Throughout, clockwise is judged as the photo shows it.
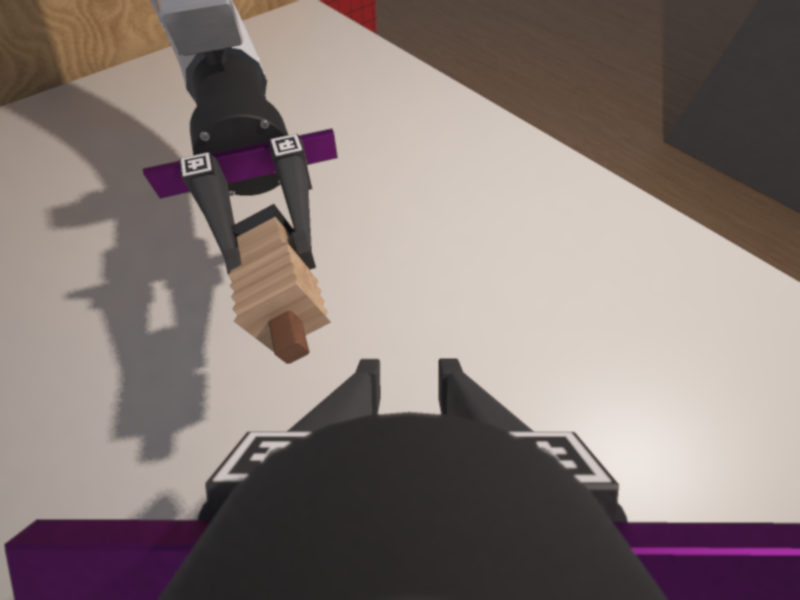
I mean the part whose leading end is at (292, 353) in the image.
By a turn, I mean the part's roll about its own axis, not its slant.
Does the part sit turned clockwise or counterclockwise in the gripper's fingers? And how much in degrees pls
Counterclockwise, 17°
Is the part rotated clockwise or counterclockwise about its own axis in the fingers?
Counterclockwise
